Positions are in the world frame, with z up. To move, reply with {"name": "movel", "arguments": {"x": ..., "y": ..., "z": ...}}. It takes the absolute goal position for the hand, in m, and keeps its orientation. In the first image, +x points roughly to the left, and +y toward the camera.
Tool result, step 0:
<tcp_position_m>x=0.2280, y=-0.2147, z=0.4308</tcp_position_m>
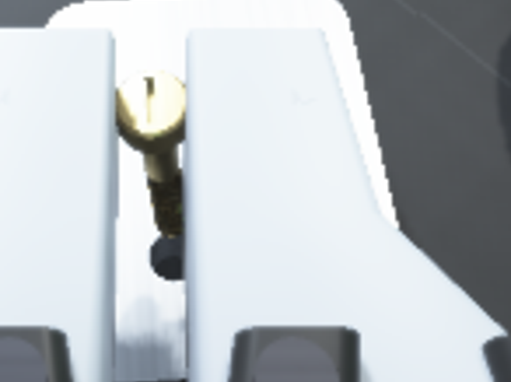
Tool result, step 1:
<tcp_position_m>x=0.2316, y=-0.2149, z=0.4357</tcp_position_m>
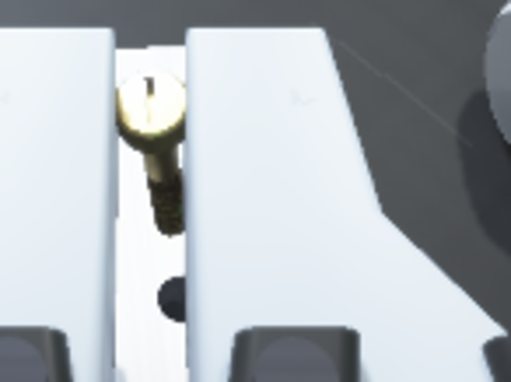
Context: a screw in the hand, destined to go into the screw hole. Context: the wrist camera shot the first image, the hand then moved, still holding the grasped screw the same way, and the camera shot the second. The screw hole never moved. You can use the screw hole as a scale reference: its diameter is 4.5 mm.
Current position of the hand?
x=0.2316, y=-0.2149, z=0.4357
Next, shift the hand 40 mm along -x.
{"name": "movel", "arguments": {"x": 0.1916, "y": -0.2149, "z": 0.4357}}
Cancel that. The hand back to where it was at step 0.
{"name": "movel", "arguments": {"x": 0.2280, "y": -0.2147, "z": 0.4308}}
